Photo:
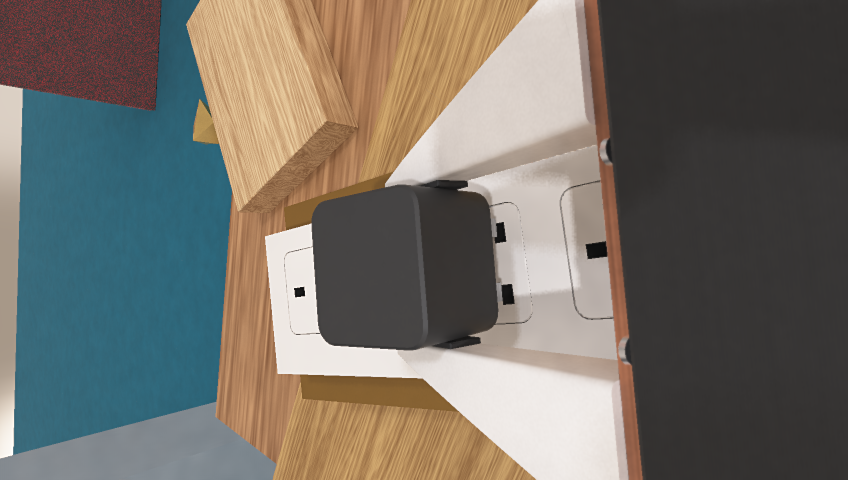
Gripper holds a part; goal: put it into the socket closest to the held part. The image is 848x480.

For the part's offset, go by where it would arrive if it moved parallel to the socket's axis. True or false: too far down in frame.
False

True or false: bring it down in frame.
True

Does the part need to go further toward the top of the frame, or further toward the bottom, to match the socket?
Further toward the bottom

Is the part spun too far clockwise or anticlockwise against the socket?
clockwise
